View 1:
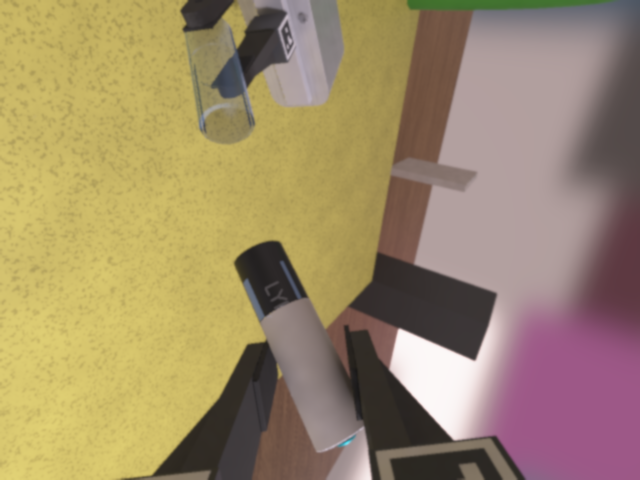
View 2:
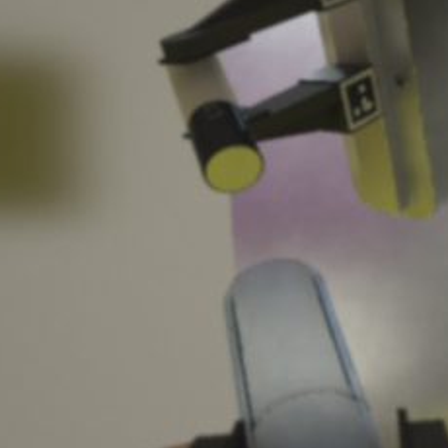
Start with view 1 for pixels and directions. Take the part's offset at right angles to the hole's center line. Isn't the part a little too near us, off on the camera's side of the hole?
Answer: No

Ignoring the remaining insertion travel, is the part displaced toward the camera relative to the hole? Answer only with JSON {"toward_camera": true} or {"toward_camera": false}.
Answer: {"toward_camera": false}

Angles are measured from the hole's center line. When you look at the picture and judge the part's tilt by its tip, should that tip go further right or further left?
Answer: The tip should go further right.

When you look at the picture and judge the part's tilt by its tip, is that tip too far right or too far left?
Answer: The tip is too far left.

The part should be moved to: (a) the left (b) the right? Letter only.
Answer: a

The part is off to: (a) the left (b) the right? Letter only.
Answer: b

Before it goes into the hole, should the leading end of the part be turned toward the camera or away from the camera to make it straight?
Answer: away
